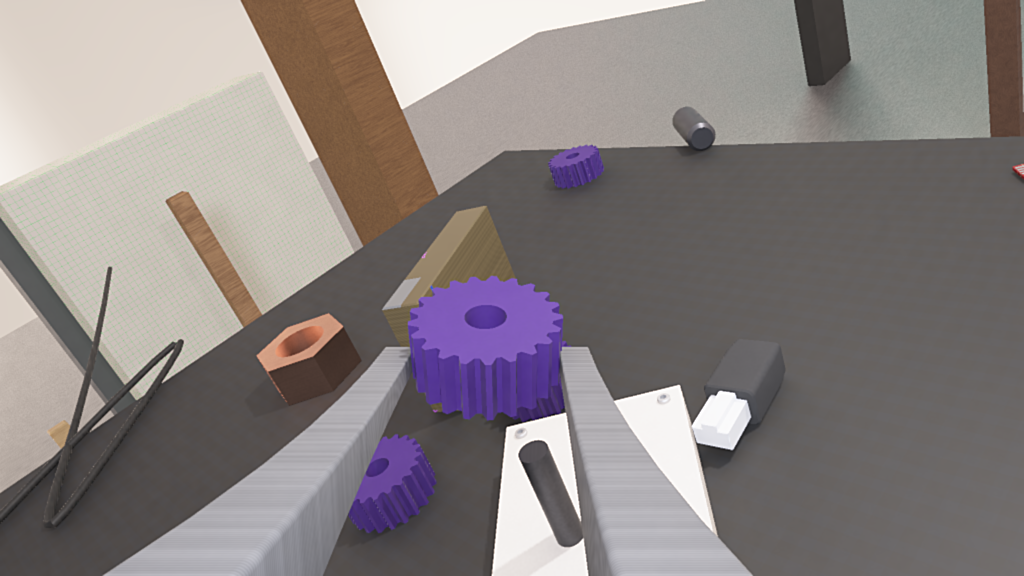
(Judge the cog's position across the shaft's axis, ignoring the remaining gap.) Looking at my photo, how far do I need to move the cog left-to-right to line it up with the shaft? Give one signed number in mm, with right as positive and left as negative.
+2 mm
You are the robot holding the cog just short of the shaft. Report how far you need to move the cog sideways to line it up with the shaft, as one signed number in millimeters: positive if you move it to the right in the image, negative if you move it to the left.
+2 mm
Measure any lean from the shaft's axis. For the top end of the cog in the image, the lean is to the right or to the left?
right
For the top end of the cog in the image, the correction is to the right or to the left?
left
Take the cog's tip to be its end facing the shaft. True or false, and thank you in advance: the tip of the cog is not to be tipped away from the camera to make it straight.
True
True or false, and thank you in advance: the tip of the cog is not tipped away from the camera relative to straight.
False
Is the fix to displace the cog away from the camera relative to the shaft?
Yes
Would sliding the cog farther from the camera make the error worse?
No
